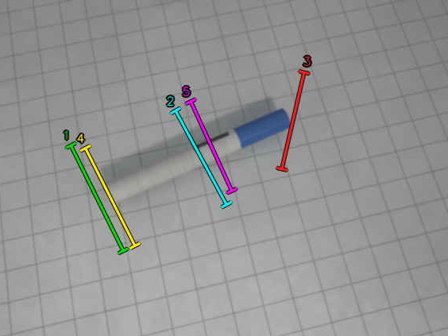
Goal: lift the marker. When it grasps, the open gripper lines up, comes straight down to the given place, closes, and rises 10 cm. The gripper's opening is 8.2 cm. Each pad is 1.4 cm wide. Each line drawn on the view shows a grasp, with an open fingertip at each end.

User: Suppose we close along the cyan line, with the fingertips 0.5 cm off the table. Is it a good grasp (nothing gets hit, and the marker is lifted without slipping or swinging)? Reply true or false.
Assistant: true
